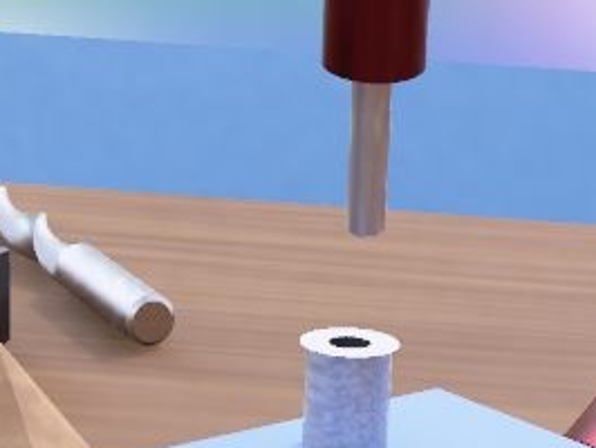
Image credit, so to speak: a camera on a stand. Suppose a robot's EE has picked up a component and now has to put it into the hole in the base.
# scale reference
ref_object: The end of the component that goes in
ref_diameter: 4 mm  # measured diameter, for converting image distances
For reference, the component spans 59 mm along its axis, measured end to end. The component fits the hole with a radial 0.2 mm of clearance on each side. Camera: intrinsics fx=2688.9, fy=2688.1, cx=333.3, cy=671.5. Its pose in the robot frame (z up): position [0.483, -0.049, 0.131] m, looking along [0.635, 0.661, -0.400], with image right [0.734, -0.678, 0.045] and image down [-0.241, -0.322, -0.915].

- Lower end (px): (364, 231)
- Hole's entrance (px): (349, 342)
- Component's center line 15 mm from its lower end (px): (372, 92)
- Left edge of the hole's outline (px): (328, 341)
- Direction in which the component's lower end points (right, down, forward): [-0.04, 0.82, 0.57]
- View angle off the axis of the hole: 73°
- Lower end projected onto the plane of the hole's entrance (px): (359, 341)

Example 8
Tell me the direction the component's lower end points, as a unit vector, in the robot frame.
[0.13, 0.14, -0.98]

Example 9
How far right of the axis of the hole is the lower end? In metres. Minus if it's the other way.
+0.001

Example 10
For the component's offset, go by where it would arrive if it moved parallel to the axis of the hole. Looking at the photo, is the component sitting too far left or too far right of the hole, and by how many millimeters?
Too far right, 1 mm

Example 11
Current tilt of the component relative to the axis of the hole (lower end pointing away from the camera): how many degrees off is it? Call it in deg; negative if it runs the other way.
+11

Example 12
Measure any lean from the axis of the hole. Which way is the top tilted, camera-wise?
Toward the camera.

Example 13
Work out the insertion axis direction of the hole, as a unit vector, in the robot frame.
[0.00, 0.00, -1.00]

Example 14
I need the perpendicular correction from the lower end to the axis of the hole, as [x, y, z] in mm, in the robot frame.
[-1.1, 0.3, 0.0]
